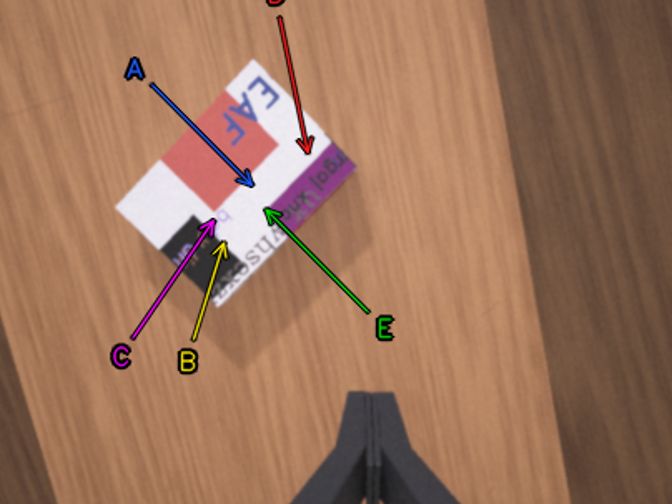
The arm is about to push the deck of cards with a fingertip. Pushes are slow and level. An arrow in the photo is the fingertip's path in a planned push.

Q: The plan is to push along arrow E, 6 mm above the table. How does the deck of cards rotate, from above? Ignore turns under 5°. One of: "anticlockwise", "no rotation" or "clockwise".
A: no rotation
